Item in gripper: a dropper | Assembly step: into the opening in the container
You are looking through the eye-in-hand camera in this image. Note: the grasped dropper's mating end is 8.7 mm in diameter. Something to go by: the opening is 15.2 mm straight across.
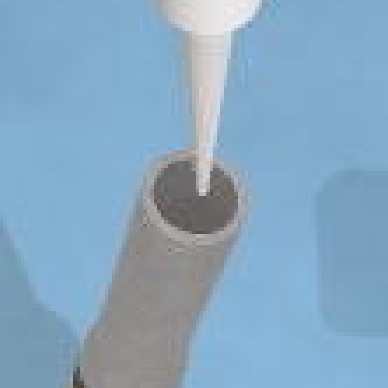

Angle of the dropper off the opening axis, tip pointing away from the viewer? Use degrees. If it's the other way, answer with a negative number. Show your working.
If it were straight, the dropper would be seen about 33° from end-on
It's seen about 30° from end-on
Its tail end leans 33 - 30 = 3° toward the viewer, so its tip points away from the viewer
So: 3
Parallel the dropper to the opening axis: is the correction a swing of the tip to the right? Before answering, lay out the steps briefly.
Tip at (202, 191)
30 mm back along its center line: (204, 92)
If it were straight, that would be at (240, 91)
The difference has a component of 32.6 px to the left
At about 6.51 px/mm, that's 32.6 / 6.51 = 5.0 mm
Its tail end leans asin(5.0 / 30) = 10° that way, so its tip points to the right
So: No
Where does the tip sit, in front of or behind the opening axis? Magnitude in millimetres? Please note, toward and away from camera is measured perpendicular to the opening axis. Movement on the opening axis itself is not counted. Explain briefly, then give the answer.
Tip at (202, 191), opening at (195, 196)
Gap along the axis ≈ 5.7 mm
Pushed straight in, it lands at (195, 207)
Its miss has a component of 10.7 px toward the viewer
Scale that way ≈ 4.85 px/mm
Offset = 10.7 / 4.85 = 2.2 mm
So: In front, 2.2 mm
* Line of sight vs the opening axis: 33°
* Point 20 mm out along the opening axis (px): (219, 134)
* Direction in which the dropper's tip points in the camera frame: [-0.03, 0.44, 0.90]
